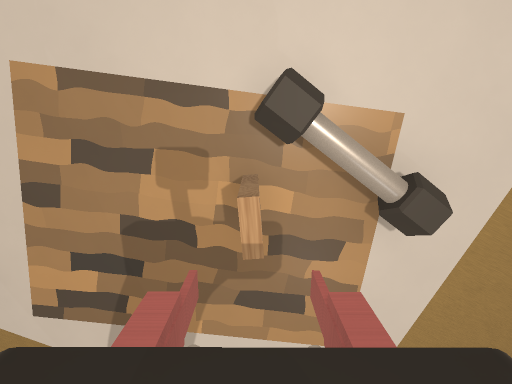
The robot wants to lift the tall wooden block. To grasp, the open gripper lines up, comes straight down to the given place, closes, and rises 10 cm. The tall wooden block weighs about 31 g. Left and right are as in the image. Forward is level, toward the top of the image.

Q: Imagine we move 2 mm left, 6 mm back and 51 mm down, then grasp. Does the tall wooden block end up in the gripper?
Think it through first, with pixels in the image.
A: Open fingertips: (211, 249) and (293, 250)
Their height above the table: 66 mm
Way in: clear.
The fingers overlap it by 19 mm from their tips.
Width at the pads: 14 mm
Once gripped, the pads press on it head-on.
Weight: about 31 g
Center of mass: (251, 209), 20 mm horizontally from the middle of where it's gripped
The pads can hold that.
Answer: Yes

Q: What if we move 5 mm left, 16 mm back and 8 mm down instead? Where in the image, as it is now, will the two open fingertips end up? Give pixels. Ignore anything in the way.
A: (194, 299) and (298, 299)
